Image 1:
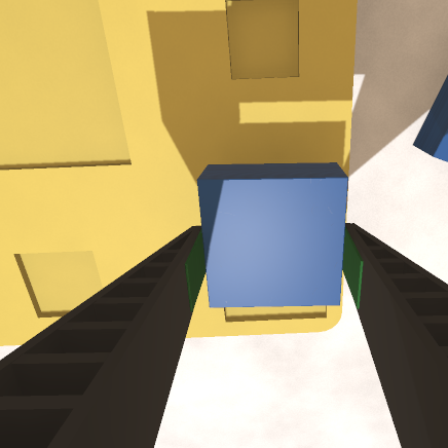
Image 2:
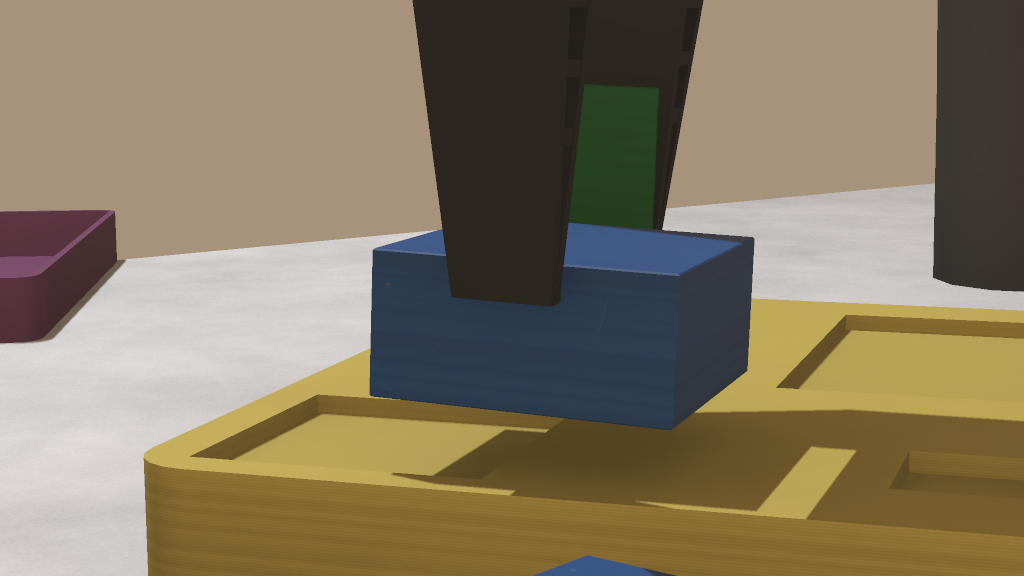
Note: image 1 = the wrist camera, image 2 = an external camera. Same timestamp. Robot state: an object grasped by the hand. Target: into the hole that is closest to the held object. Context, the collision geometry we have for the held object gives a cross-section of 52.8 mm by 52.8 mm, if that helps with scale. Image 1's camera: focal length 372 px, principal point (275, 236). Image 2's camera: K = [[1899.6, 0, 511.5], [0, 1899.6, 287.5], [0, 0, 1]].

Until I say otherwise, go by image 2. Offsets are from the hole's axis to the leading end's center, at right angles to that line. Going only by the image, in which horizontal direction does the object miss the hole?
Rightward
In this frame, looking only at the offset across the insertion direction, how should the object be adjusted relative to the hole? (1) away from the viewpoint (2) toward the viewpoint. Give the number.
1
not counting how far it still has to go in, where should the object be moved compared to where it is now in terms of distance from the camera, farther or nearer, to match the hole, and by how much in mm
farther, 12.3 mm
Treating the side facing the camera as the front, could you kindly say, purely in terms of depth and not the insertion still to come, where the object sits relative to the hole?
In front of it
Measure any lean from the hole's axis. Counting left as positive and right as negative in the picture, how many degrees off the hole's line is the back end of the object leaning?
-2.4°
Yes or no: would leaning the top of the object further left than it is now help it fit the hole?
yes
